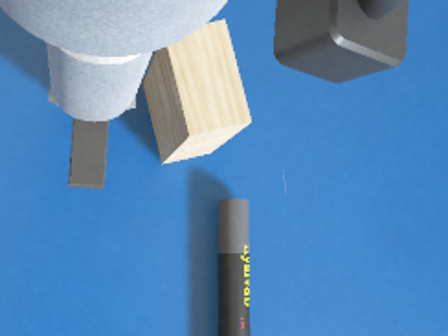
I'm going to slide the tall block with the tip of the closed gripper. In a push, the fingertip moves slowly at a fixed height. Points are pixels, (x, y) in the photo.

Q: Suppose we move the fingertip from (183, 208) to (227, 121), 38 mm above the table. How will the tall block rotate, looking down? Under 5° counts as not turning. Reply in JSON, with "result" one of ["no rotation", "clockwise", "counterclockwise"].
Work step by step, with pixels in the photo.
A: In the photo, it goes mostly up.
The center of mass is at (190, 100). Projected to the push's height, it's at (192, 96).
The push's line passes right of the center of mass.
Pushing up, right of the center of mass, turns it counterclockwise.
Answer: {"result": "counterclockwise"}
